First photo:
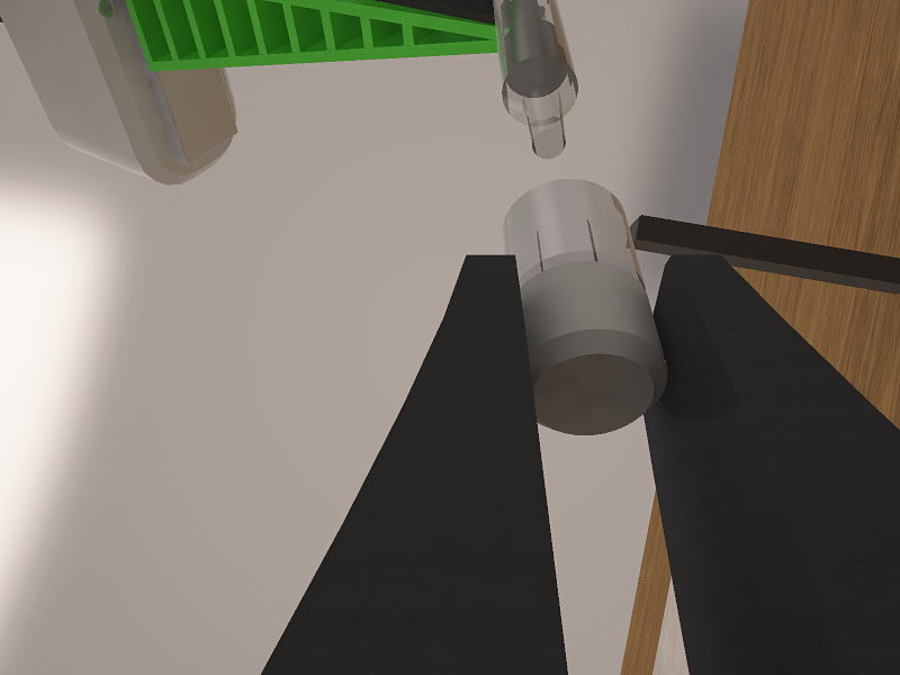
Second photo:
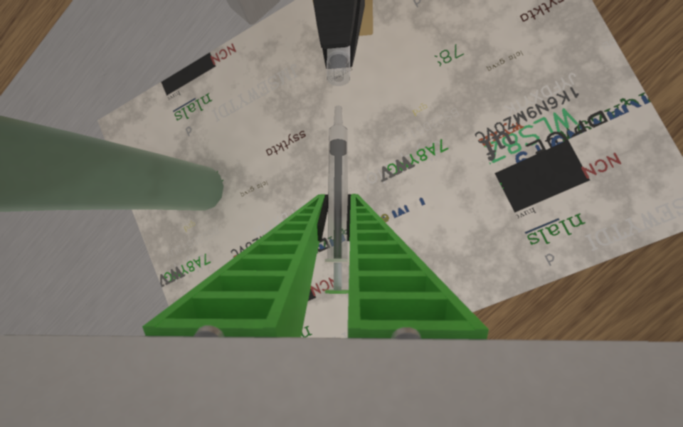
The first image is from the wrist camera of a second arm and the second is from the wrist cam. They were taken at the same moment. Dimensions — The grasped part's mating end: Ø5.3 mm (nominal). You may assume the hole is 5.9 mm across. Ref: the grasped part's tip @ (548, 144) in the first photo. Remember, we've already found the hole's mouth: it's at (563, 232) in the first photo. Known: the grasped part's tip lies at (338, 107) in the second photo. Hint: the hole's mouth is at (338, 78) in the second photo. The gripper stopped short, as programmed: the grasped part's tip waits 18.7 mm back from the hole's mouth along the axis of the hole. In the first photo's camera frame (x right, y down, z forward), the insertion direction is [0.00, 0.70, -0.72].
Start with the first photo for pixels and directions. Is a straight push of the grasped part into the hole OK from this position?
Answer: Yes. It's lined up and straight, so push it straight in.
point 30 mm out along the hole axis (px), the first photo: (541, 101)
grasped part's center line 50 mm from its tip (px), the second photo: (338, 191)
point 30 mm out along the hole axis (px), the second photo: (338, 125)
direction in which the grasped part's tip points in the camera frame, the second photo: [0.00, -0.98, 0.21]
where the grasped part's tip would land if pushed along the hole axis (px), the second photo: (338, 78)
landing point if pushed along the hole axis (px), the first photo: (563, 232)
